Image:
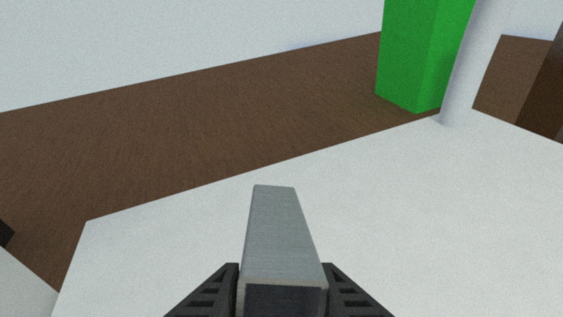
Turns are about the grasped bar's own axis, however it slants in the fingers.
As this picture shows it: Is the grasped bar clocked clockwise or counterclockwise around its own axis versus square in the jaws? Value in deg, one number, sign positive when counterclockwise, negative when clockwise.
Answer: -6

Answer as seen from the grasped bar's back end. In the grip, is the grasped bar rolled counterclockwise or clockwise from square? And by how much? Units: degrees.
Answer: 6° clockwise
